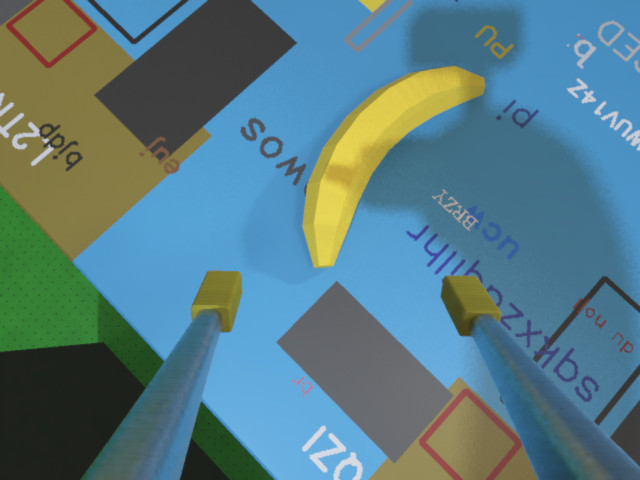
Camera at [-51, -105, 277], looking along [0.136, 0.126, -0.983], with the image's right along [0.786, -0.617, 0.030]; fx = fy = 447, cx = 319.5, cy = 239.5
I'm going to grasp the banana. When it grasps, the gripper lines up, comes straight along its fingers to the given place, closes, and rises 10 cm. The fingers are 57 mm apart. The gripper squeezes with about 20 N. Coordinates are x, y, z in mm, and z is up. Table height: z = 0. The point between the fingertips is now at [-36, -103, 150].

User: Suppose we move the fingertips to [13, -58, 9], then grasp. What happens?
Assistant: It's held firmly, and lifts cleanly.
